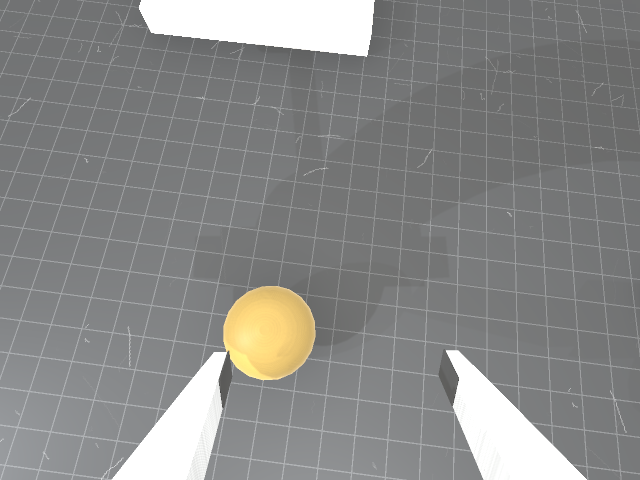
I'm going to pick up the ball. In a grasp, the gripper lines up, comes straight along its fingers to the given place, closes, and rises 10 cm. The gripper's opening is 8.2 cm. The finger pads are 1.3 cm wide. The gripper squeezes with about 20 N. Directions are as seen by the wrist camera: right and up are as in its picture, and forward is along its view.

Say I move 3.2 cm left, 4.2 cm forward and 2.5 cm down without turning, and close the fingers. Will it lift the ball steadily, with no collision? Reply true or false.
false

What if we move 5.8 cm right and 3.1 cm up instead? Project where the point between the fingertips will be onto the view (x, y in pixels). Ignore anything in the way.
[485, 283]

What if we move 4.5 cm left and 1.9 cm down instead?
[221, 411]

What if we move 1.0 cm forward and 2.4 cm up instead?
[335, 298]

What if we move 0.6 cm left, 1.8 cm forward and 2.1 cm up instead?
[321, 301]

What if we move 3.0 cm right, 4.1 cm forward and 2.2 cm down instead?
[391, 379]

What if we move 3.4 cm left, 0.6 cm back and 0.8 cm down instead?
[246, 389]

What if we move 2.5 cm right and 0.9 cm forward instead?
[396, 355]

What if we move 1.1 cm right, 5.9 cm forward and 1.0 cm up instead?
[351, 308]
